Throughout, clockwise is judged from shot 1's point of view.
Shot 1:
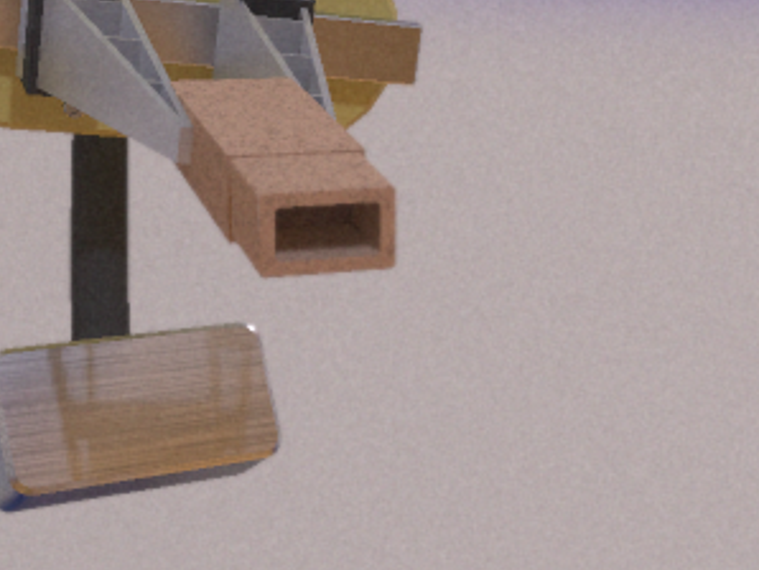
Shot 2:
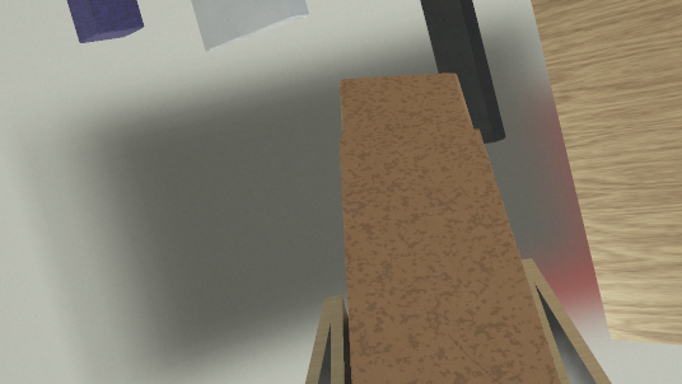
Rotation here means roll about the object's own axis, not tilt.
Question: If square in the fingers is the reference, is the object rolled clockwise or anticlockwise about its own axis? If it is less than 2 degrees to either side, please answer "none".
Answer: anticlockwise
